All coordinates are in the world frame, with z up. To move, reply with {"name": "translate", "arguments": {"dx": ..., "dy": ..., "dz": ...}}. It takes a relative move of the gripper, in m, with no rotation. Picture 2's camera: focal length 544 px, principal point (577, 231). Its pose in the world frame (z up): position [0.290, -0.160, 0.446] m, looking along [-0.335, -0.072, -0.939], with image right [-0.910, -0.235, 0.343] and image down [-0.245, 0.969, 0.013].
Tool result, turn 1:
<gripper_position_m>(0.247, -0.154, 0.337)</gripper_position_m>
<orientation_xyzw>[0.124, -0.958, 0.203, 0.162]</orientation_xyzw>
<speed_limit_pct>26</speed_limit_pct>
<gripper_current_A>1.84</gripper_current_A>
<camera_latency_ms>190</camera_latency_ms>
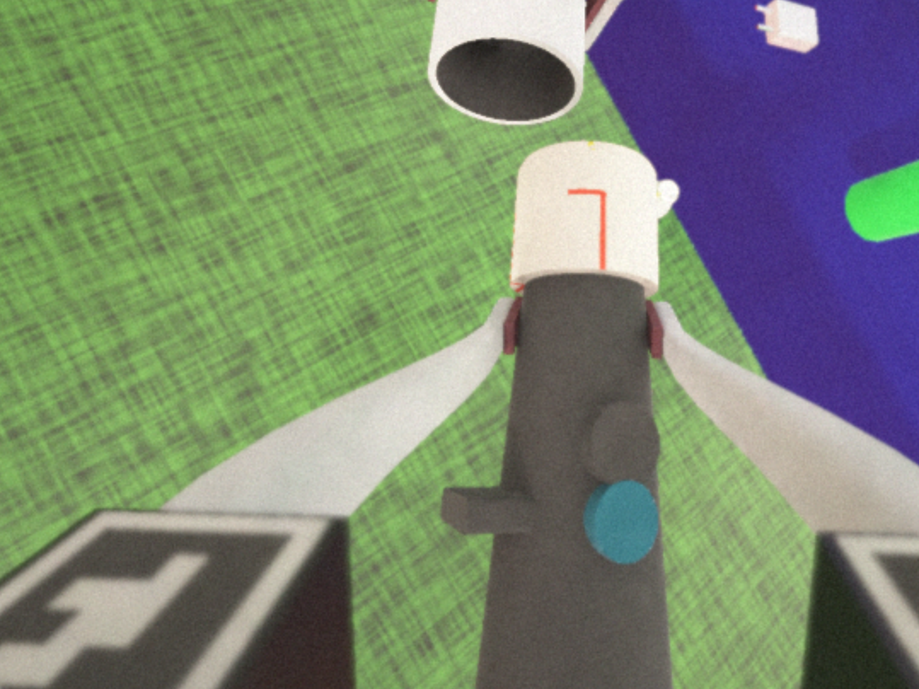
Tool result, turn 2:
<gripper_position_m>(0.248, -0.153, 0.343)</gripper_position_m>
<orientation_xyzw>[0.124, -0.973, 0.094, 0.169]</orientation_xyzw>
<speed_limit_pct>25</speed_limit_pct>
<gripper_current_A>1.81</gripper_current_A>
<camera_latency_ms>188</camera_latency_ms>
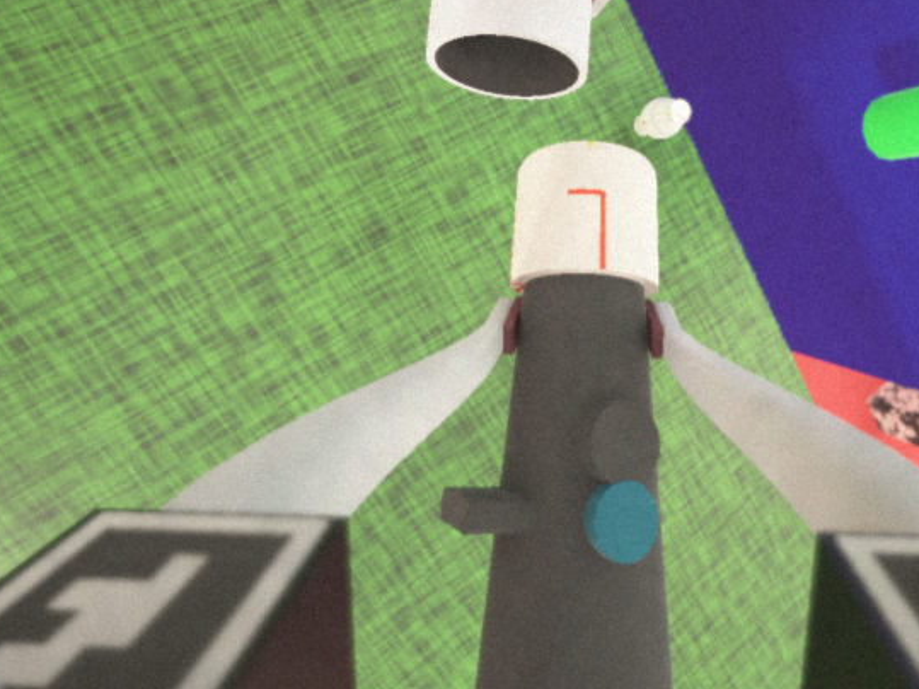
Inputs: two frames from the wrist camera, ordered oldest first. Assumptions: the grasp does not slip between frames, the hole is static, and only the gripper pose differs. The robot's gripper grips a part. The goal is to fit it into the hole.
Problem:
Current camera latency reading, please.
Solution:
188 ms
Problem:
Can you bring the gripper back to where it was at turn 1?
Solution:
{"name": "translate", "arguments": {"dx": -0.001, "dy": -0.001, "dz": -0.006}}
